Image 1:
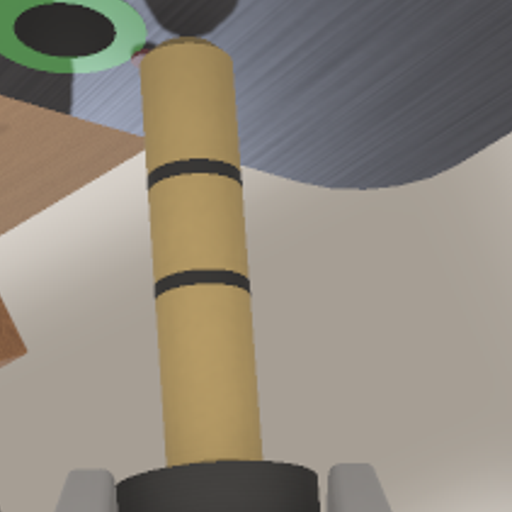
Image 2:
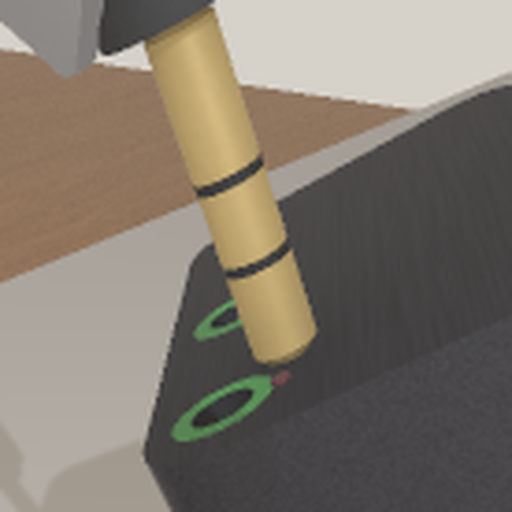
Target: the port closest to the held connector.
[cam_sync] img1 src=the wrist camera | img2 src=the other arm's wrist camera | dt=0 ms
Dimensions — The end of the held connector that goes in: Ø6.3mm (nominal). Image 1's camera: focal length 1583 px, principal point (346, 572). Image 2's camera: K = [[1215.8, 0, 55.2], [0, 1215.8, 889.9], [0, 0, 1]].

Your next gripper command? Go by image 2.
Swing the held connector's back end 3.6° left and 2.2° away from the camera, pivoting on its leading end. Move the held connector 7.8 mm left and 2.1 mm toward the camera. Then push it straight in.
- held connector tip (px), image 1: (185, 52)
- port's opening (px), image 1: (65, 30)
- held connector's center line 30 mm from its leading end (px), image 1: (216, 484)
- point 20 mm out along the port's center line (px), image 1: (66, 311)
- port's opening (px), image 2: (222, 408)
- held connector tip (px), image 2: (288, 352)
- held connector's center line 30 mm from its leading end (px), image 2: (174, 13)
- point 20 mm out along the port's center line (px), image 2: (130, 209)
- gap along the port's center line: 1.0 mm
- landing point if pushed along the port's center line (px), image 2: (292, 362)
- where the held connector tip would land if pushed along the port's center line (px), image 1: (185, 38)
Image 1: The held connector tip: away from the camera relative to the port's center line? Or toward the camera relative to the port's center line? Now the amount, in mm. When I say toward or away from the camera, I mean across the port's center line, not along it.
away, 0.6 mm
